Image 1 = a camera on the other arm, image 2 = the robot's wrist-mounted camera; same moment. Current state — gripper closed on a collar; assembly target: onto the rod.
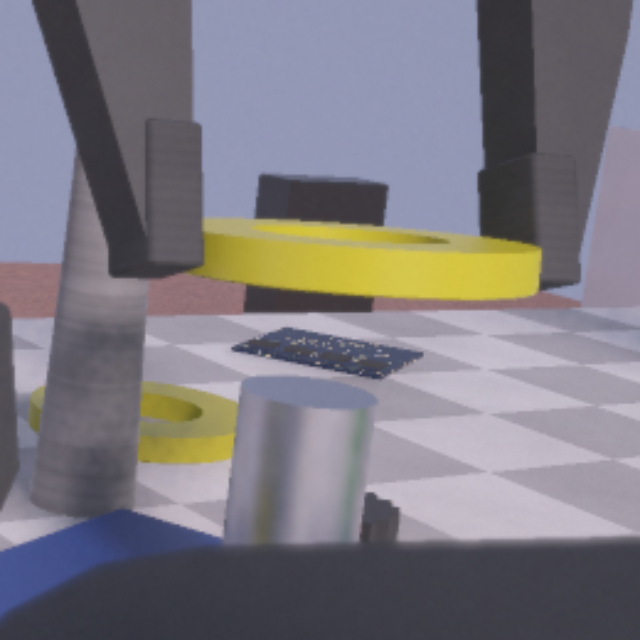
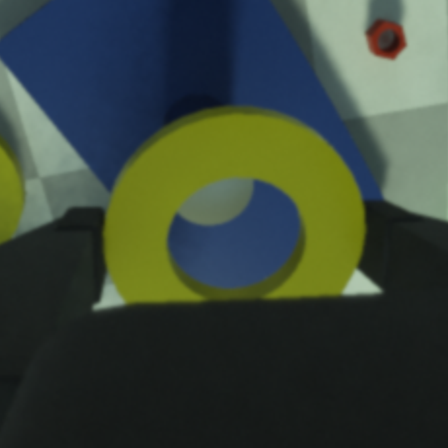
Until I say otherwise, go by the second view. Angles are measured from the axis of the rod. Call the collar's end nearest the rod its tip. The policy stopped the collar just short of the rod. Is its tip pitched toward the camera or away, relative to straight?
Its tip is pitched away from the camera.
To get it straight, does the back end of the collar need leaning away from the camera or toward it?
Away from the camera
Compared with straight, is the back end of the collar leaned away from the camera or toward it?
Toward the camera
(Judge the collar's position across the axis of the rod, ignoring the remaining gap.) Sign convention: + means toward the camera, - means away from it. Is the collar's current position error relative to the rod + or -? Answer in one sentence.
The error is -.
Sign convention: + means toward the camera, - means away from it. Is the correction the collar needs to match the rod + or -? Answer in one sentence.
The correction is +.
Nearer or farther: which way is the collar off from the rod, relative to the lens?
Farther
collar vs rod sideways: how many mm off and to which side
3.4 mm, right
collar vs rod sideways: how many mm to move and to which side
3.4 mm, left
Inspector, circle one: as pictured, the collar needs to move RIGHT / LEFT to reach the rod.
Left
